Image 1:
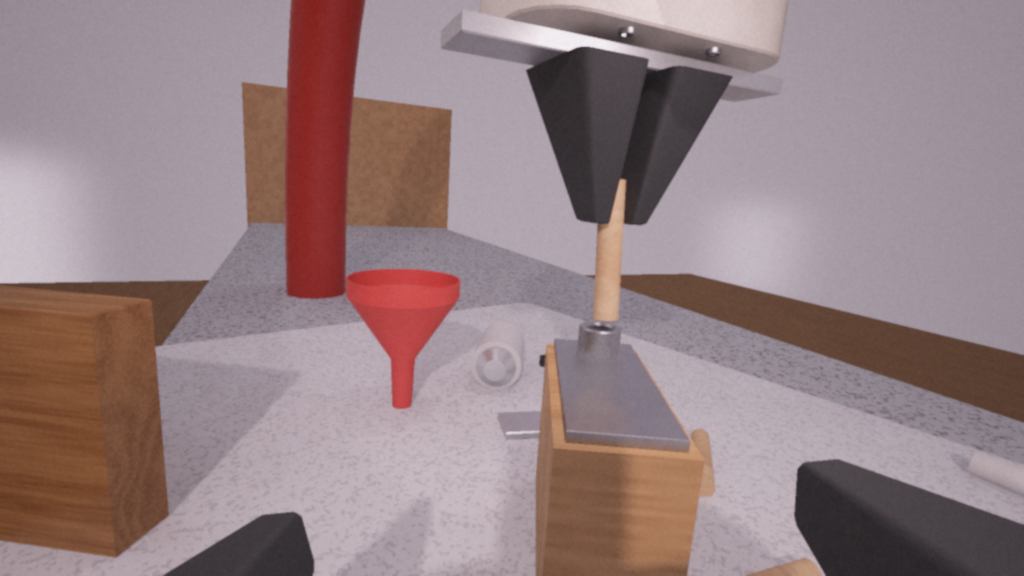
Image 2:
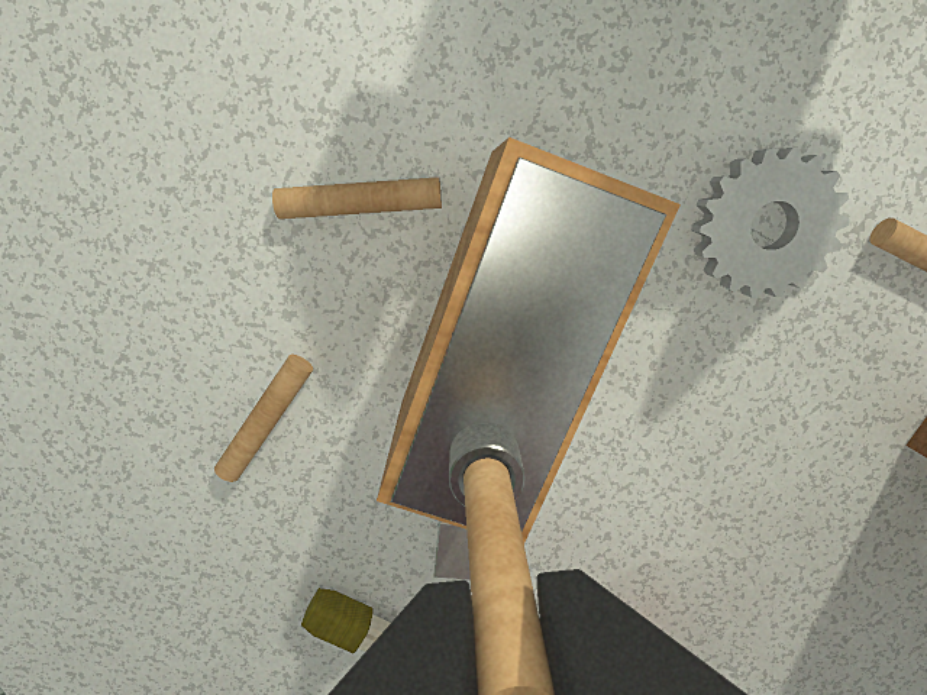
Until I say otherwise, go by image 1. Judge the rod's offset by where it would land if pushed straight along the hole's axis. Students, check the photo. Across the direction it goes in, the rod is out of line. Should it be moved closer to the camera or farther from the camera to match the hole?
Farther
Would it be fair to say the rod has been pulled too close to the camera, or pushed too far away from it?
pulled
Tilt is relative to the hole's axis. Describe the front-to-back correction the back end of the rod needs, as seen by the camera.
Leaning toward the camera
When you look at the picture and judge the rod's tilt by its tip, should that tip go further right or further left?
The tip should go further left.
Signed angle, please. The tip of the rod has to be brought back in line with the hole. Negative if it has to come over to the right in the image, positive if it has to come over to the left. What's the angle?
3°
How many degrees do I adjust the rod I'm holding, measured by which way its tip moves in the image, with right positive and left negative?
-3°
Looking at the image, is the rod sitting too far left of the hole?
No
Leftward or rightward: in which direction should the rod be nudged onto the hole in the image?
Leftward
